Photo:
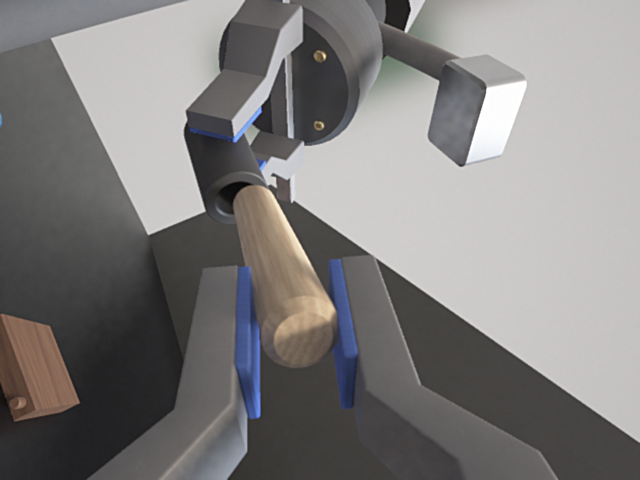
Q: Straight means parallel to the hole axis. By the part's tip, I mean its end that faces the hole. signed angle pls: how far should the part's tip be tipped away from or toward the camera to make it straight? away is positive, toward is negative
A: -27°
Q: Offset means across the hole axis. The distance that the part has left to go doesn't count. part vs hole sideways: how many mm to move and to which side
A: 4.8 mm, left
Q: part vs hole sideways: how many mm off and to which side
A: 4.8 mm, right
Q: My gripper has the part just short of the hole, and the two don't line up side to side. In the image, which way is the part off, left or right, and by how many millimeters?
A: Right, 4.8 mm
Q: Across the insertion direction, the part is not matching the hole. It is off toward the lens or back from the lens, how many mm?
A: Back from the lens, 1.5 mm.
